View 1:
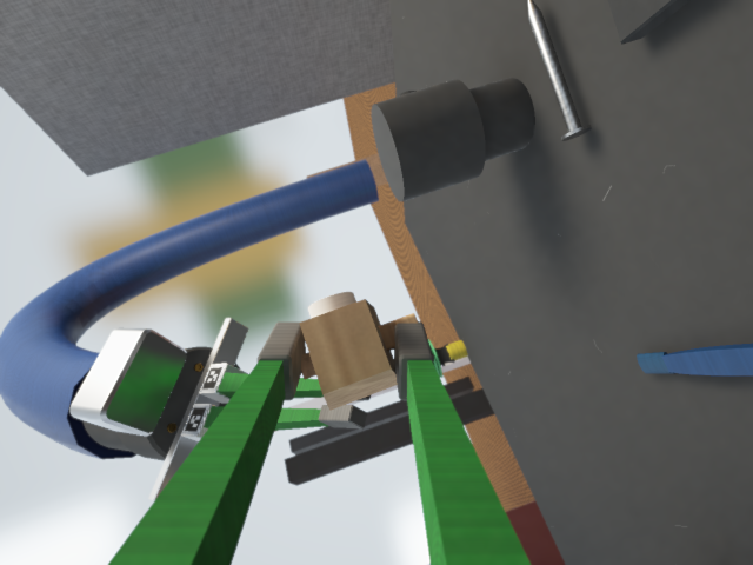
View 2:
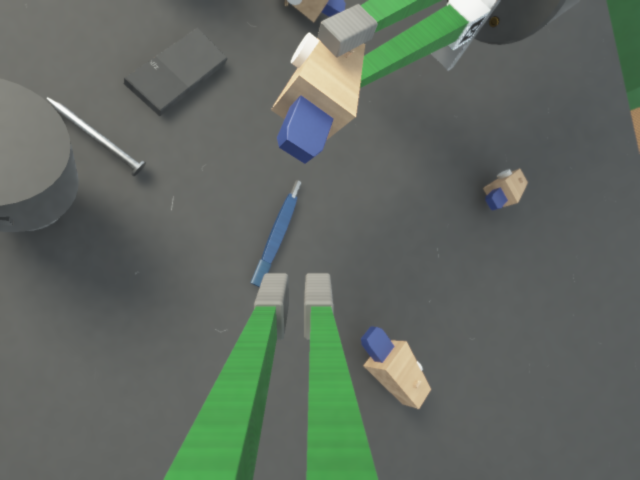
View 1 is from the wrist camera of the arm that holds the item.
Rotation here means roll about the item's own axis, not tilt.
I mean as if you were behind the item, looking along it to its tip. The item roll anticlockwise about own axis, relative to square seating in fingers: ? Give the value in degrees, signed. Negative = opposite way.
20

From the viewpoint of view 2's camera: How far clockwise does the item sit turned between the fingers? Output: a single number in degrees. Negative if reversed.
20

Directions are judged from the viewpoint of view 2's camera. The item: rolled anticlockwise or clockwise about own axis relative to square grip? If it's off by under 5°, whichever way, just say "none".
clockwise

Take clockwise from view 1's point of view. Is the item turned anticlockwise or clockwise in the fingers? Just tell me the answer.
anticlockwise
